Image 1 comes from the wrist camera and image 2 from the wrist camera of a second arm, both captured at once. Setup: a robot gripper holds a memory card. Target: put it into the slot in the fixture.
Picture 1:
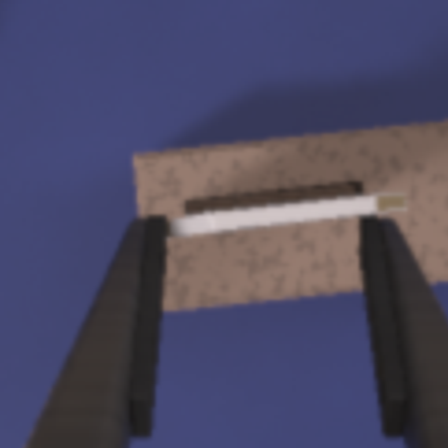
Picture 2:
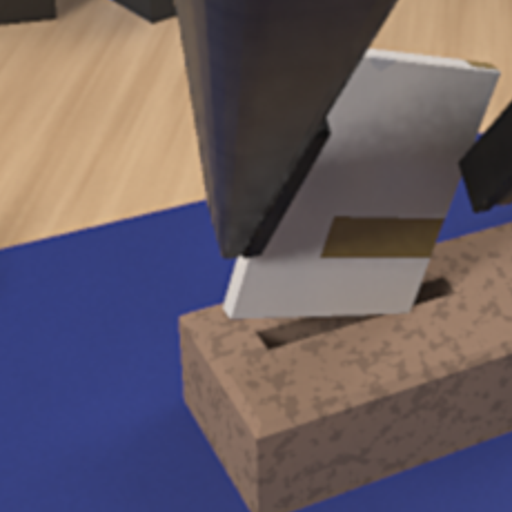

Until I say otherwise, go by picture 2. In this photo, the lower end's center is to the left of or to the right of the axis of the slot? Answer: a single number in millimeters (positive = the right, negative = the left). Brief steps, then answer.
Lower end at (319,312), slot at (359,310)
Gap along the axis ≈ 3.7 mm
Pushed straight in, it lands at (319,336)
Its miss has a component of 39.2 px to the left
Scale that way ≈ 8.44 px/mm
Offset = 39.2 / 8.44 = 4.6 mm
Final answer: -4.6

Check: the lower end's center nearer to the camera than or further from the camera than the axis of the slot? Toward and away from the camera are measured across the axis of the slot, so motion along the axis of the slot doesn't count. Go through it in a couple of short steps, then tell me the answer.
Lower end at (319,312), slot at (359,310)
Gap along the axis ≈ 3.7 mm
Pushed straight in, it lands at (319,336)
Its miss has a component of 27.2 px nearer to the camera
Scale that way ≈ 5.34 px/mm
Offset = 27.2 / 5.34 = 5.1 mm
Final answer: nearer

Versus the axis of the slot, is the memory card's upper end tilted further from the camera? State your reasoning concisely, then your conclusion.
If it were straight, the memory card would be seen about 51° from end-on
It's seen about 60° from end-on
Its upper end leans 60 - 51 = 9° further from the camera, so its lower end points nearer to the camera
Final answer: yes

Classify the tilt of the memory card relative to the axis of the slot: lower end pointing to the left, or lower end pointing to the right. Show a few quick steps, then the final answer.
Lower end at (319,312)
30 mm back along its center line: (401,73)
If it were straight, that would be at (324,78)
The difference has a component of 76.8 px to the right
At about 9.81 px/mm, that's 76.8 / 9.81 = 7.8 mm
Its upper end leans asin(7.8 / 30) = 15° that way, so its lower end points to the left
Final answer: left

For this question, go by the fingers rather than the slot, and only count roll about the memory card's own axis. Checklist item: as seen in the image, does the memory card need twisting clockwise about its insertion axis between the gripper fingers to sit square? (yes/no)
Yes

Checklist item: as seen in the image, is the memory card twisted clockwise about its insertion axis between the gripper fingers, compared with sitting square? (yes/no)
No

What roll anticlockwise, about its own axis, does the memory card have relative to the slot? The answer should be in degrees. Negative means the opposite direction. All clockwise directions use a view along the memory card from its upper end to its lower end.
0

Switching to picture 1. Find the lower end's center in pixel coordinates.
(230,223)

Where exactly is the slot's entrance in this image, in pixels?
(274,202)

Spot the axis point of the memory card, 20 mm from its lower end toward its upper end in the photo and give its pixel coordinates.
(277,216)

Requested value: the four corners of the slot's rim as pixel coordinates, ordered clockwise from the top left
(184,199), (362,180), (365,205), (187,224)

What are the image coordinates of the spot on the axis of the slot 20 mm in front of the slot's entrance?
(279,198)

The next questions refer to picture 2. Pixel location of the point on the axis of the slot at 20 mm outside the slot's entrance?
(366,169)

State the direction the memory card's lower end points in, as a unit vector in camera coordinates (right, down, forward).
[-0.31, 0.83, 0.46]

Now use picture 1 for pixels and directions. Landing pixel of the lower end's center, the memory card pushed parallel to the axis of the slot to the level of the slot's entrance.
(231,223)

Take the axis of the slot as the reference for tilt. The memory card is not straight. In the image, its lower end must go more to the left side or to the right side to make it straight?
right

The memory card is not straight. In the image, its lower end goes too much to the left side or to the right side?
left

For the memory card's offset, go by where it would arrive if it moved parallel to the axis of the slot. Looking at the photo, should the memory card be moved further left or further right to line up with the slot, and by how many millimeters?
Further right, 6.2 mm

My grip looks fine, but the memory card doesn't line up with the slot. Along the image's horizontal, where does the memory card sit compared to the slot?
To the left of it.
